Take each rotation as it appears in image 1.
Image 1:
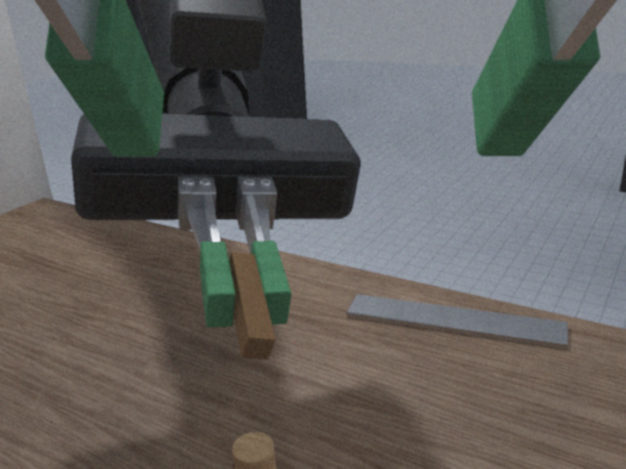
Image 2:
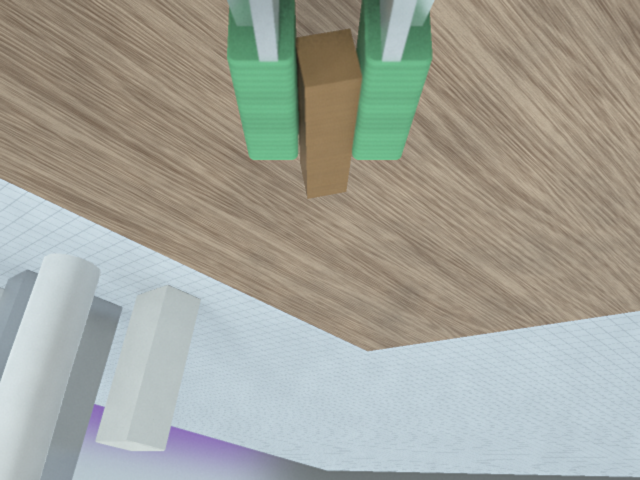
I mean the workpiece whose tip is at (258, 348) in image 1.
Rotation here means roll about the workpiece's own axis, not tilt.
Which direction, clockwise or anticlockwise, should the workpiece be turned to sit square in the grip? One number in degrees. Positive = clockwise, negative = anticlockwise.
-11
